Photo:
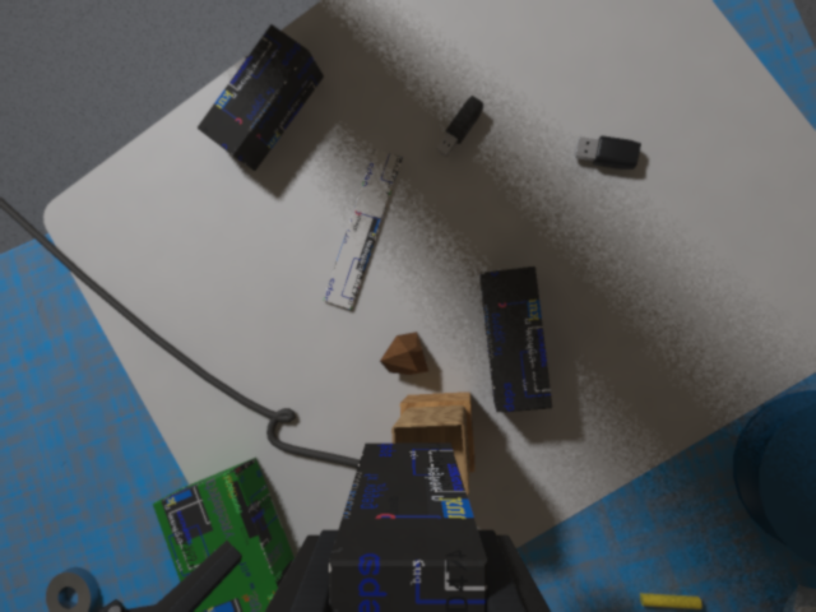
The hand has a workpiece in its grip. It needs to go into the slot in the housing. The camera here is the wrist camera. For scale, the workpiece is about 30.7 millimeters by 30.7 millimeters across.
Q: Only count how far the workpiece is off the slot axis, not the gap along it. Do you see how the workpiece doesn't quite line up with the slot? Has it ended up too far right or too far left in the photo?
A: It's ended up too far left.
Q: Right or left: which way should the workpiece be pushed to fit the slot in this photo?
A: It should be pushed to the right.
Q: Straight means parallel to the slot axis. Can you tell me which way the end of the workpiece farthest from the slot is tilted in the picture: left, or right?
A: Right
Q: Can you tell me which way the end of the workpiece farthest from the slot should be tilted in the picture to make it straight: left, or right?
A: Left
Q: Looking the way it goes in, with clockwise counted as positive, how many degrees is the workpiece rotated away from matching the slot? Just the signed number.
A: +4
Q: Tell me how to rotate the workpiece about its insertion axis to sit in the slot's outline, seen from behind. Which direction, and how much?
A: Counterclockwise, 4 degrees
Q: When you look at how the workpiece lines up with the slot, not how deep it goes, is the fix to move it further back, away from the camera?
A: Yes
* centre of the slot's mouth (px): (429, 460)
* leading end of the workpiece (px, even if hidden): (407, 485)
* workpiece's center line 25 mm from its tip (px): (407, 515)
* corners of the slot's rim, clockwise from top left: (393, 427), (461, 424), (466, 494), (398, 495)
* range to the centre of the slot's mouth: 23.1 cm
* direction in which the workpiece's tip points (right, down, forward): [0.00, 0.00, 1.00]
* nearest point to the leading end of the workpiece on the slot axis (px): (417, 500)
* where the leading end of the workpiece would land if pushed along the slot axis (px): (422, 448)
